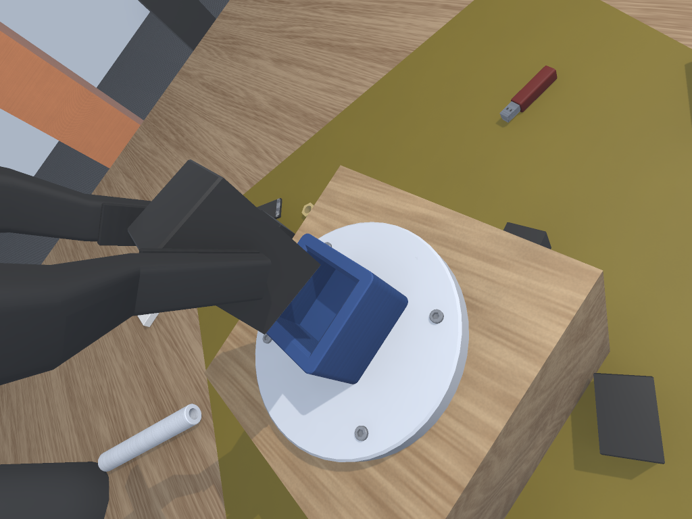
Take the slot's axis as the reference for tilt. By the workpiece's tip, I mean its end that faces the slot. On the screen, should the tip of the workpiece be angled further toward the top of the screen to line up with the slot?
Yes
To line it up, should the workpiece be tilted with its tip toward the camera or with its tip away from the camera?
Tilt it 7° with its tip away from the camera.
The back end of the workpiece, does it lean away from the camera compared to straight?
Yes
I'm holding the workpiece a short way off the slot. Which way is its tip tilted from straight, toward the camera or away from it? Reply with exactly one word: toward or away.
toward
